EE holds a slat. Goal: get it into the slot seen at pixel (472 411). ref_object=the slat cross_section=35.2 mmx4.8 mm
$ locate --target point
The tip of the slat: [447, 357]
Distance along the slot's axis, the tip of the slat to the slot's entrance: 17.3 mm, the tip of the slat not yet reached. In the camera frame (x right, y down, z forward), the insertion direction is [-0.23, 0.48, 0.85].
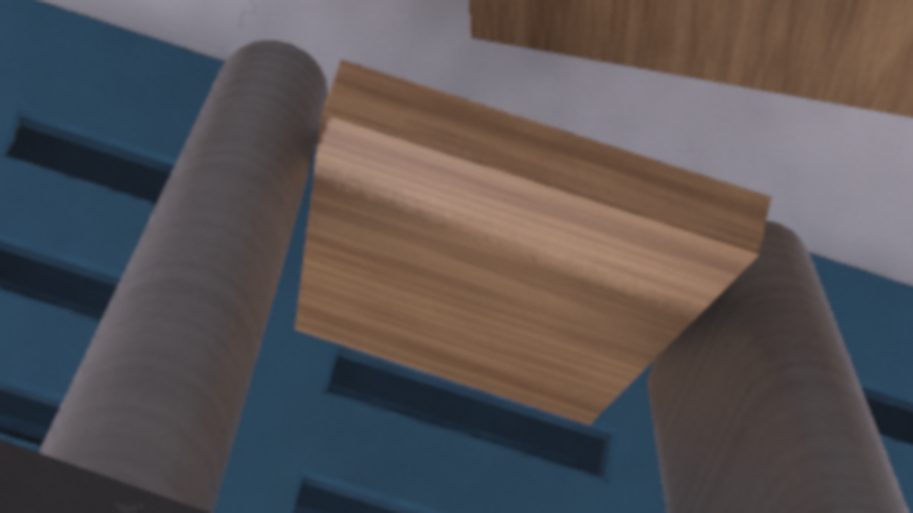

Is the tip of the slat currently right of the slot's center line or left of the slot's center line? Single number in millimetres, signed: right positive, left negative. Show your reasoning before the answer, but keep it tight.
Tip at [447, 357], slot at [472, 411]
Gap along the axis ≈ 17.3 mm
Pushed straight in, it lands at [414, 398]
Its miss has a component of 58.4 px left
Scale that way ≈ 7.93 px/mm
Offset = 58.4 / 7.93 = 7.4 mm
Final answer: -7.4

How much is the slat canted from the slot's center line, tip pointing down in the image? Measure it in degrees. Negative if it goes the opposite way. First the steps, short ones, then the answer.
Tip at [447, 357]
50 mm back along its center line: [505, 240]
If it were straight, that would be at [576, 197]
The difference has a component of 46.5 px down in the image
At about 10.42 px/mm, that's 46.5 / 10.42 = 4.5 mm
Its tail end leans asin(4.5 / 50) = 5° that way, so its tip points up in the image
Final answer: -5

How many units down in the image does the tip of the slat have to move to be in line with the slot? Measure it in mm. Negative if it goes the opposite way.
1.2

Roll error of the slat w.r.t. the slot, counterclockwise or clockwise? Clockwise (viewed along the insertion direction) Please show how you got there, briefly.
Across its tip, its midline runs from [301, 309] to [594, 404]
Matched to the slot, that would run from [299, 315] to [595, 399]
So it's rolled about 2° clockwise
Final answer: Clockwise

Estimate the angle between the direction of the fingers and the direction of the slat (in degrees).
40 deg

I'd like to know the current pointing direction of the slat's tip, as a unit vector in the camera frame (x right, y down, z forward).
[-0.10, 0.41, 0.91]

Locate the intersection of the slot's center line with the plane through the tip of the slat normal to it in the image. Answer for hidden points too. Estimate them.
[509, 371]
